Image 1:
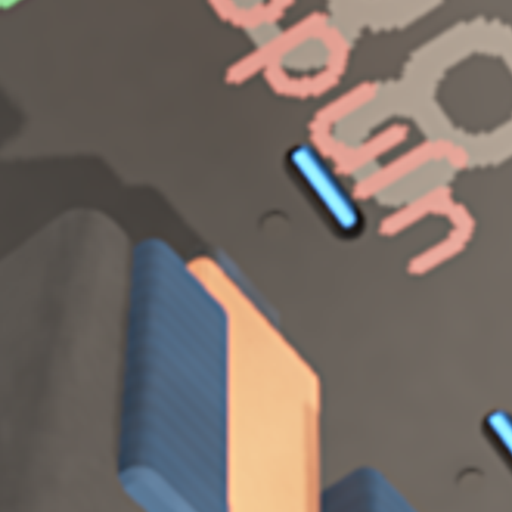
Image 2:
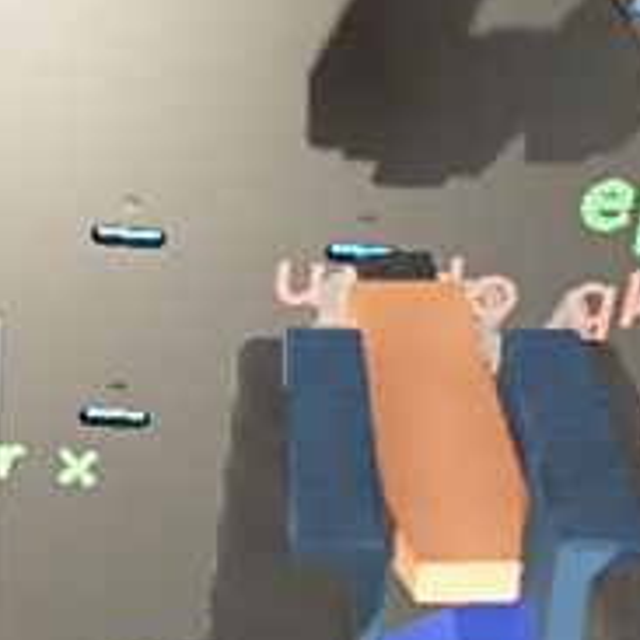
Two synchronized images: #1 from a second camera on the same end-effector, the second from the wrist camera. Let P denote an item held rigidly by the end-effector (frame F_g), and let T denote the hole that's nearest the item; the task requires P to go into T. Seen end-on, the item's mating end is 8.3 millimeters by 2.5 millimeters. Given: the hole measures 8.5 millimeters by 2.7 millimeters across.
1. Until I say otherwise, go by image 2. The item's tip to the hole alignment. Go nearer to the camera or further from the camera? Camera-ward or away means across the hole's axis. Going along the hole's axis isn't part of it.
Further
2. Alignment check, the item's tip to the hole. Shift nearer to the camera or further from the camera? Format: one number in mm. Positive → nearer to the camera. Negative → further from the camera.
-6
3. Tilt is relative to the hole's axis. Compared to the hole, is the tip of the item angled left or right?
Left.
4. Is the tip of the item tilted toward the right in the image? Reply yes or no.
no
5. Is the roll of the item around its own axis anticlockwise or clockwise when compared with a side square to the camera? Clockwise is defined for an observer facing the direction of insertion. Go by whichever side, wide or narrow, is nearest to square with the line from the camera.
Clockwise
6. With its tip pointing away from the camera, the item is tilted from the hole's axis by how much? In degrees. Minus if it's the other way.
+1
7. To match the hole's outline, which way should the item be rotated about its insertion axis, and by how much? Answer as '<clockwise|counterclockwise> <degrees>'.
clockwise 4
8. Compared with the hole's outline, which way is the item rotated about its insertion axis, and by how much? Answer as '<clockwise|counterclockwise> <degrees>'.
counterclockwise 4
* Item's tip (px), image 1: (234, 287)
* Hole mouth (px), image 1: (325, 193)
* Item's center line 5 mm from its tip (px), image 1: (231, 323)
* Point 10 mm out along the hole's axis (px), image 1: (331, 260)
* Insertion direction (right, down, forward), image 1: [0.03, -0.52, 0.85]
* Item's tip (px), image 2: (394, 260)
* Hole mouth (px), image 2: (362, 254)
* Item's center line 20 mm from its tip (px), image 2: (424, 394)
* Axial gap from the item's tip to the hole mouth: 10 mm
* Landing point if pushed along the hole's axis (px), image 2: (385, 206)
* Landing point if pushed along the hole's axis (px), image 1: (233, 222)
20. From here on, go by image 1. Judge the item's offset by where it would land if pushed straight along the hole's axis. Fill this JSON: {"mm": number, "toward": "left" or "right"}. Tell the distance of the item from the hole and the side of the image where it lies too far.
{"mm": 7, "toward": "left"}
